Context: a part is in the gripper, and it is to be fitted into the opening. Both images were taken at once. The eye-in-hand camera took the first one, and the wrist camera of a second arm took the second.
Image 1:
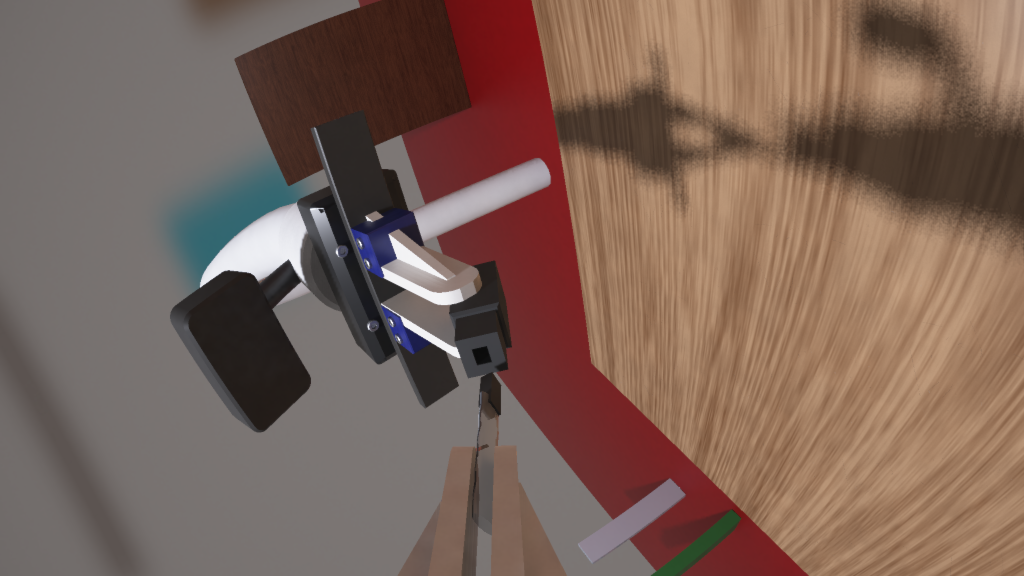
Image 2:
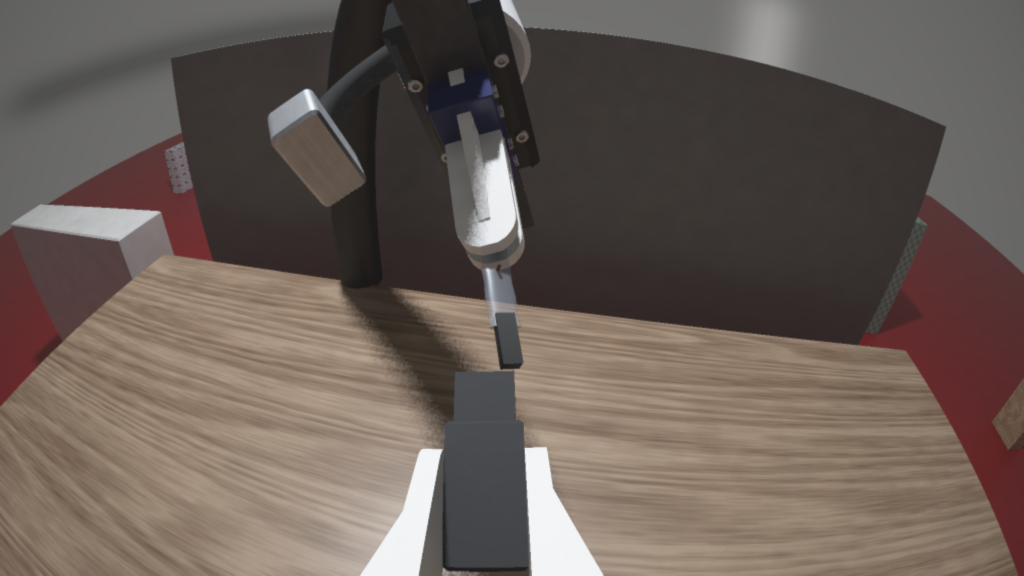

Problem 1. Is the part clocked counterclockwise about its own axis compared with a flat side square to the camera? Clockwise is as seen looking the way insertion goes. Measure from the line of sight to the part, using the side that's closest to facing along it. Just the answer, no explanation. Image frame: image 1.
Yes
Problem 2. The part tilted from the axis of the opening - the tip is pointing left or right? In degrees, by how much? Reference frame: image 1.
3.5 deg right
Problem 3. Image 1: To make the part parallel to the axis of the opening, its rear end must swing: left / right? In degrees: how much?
3.5 deg right
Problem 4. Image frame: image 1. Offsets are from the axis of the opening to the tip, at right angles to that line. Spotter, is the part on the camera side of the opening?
No
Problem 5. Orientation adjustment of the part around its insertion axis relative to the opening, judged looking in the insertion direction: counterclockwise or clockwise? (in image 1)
clockwise
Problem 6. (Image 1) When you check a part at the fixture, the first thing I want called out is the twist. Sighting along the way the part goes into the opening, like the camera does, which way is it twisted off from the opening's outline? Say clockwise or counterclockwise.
counterclockwise
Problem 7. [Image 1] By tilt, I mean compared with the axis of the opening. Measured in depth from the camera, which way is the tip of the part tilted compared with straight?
Away from the camera
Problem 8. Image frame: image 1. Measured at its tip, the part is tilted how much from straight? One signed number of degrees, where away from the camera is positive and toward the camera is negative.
+6.6°
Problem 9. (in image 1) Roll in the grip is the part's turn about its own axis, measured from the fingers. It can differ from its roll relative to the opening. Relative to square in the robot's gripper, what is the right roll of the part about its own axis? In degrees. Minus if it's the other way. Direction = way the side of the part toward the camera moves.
-26.9
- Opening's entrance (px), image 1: [482, 355]
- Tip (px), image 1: [491, 380]
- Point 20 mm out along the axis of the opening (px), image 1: [483, 408]
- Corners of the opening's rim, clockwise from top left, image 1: [472, 349], [486, 346], [491, 362], [477, 365]
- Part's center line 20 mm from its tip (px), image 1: [488, 429]
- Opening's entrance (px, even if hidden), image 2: [486, 381]
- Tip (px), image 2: [511, 366]
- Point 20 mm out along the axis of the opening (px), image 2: [486, 303]
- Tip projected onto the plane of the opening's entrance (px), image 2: [512, 382]
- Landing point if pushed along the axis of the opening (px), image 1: [490, 371]
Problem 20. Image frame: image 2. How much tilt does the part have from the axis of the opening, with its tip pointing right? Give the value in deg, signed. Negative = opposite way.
7.2
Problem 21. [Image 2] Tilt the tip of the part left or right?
Left
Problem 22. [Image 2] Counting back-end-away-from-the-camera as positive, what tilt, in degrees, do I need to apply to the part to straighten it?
1.7 degrees
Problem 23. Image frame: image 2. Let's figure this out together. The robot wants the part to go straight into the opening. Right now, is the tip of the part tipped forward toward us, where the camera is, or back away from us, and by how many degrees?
Back away from us, 1.7 degrees.
